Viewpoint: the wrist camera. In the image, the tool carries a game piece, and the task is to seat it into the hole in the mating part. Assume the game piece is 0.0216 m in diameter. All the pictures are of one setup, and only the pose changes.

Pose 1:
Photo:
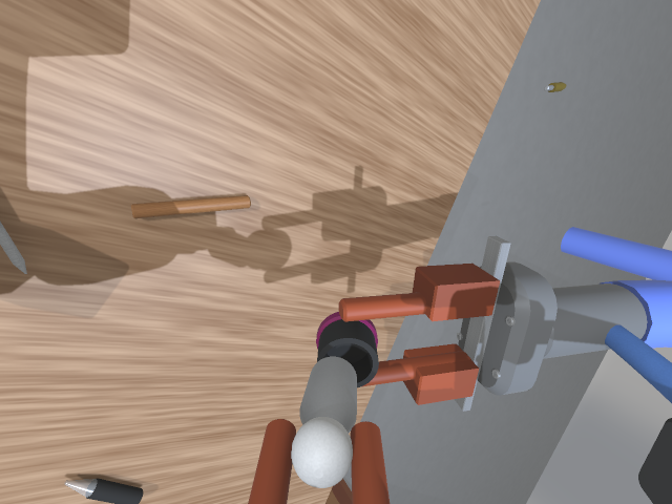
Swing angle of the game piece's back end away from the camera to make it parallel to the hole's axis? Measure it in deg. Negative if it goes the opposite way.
14
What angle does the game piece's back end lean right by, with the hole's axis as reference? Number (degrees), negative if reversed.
-3
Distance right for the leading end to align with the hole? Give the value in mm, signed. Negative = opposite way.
6.8
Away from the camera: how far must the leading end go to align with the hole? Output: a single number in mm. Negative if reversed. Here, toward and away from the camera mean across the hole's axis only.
-1.4
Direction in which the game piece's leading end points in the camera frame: [0.07, -0.10, 0.99]
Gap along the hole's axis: 8.2 mm

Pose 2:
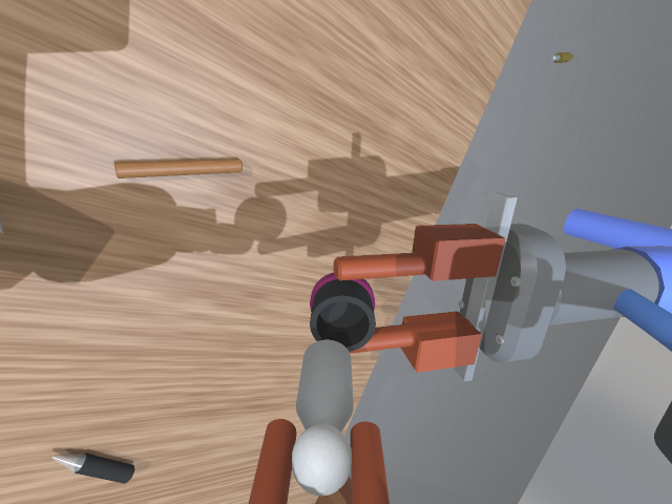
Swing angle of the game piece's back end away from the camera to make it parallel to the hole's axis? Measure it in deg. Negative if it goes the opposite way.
0
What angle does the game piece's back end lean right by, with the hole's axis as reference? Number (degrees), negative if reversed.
0
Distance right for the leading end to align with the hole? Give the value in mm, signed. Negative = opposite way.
6.7
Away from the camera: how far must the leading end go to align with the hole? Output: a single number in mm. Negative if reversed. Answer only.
-14.7
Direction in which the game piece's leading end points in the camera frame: [0.01, -0.36, 0.93]
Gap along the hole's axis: 5.4 mm

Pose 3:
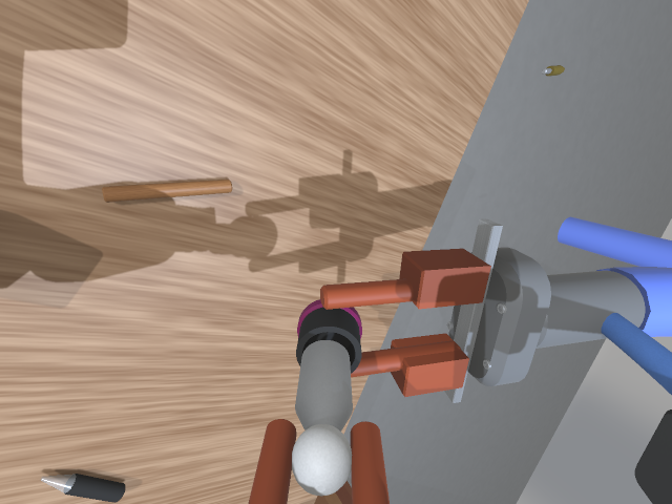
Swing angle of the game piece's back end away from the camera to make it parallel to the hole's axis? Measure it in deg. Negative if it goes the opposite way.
0
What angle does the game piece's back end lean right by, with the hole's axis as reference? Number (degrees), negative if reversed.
0
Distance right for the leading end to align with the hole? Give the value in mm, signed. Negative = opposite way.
1.3
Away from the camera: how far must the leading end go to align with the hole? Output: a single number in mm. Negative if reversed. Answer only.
-2.1
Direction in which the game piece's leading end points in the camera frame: [0.00, -0.35, 0.94]
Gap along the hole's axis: 0.8 mm

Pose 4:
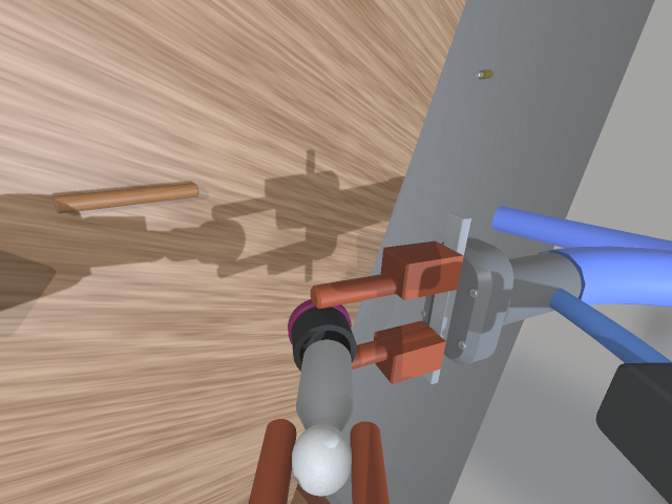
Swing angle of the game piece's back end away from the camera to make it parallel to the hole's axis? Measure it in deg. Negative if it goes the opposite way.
2
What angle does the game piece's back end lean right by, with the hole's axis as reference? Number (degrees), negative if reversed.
-11
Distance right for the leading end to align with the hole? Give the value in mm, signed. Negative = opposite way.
0.0
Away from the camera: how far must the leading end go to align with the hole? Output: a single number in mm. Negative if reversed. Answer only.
-0.4
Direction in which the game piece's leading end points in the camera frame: [0.01, -0.36, 0.93]
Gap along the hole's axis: 4.3 mm

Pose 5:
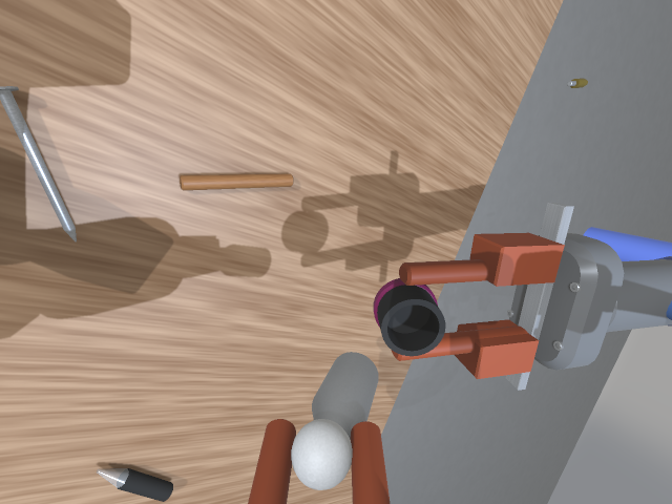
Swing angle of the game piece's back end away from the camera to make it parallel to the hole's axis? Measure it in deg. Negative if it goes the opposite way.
10
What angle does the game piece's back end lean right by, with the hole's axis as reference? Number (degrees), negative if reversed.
-14
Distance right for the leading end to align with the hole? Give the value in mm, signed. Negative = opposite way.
30.5
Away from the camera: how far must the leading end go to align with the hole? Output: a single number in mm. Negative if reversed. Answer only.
-11.2
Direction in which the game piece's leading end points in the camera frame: [0.27, -0.18, 0.95]
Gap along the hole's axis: 9.1 mm

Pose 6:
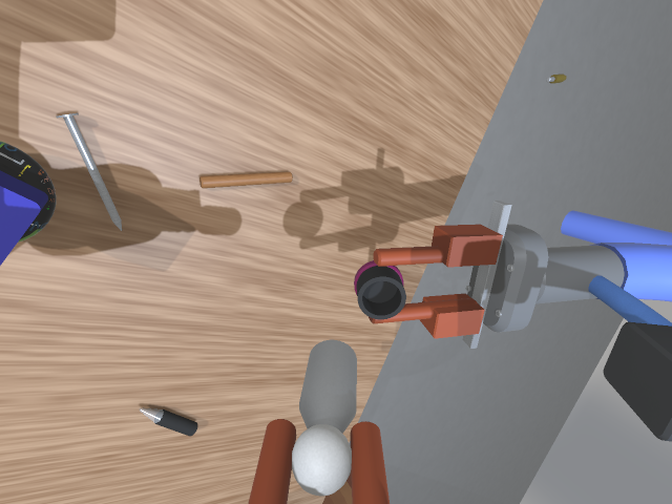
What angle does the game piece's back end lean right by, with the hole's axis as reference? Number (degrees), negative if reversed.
-3
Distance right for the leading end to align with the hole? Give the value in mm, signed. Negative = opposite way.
28.0
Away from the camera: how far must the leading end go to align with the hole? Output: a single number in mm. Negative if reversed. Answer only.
3.6
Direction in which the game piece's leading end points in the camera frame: [0.06, -0.36, 0.93]
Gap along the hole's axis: 58.2 mm

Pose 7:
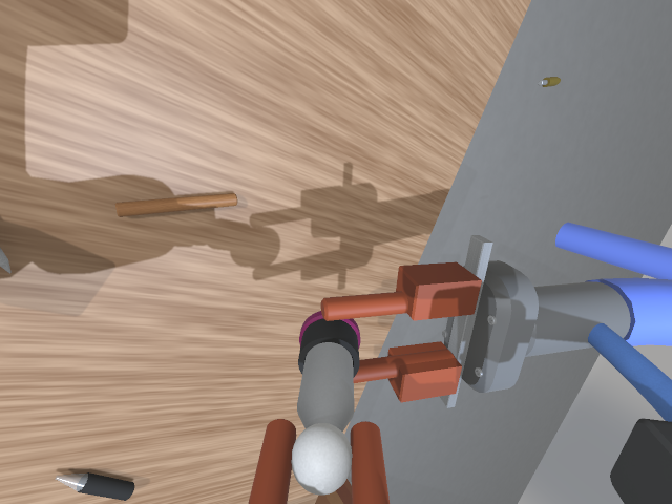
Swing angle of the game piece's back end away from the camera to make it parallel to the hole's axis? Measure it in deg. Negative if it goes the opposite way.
2
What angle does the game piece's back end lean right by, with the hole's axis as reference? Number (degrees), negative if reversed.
-1
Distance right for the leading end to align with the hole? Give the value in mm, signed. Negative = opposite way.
0.0
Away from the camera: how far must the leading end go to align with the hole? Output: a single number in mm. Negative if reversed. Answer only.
7.2
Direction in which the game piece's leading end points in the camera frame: [0.03, -0.31, 0.95]
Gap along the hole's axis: 8.0 mm

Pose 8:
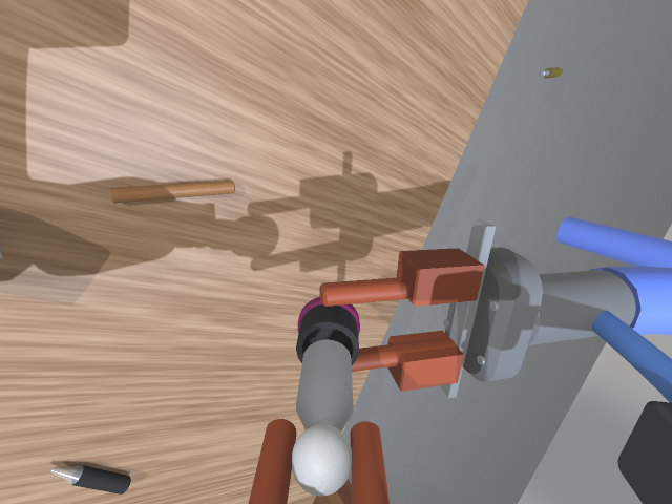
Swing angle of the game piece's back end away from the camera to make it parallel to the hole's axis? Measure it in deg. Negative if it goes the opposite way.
0
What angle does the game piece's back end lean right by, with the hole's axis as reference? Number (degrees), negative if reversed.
0
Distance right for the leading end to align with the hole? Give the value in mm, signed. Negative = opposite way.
0.0
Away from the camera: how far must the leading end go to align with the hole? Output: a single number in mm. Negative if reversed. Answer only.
0.0
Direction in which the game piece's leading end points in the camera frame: [0.01, -0.36, 0.93]
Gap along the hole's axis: 7.0 mm
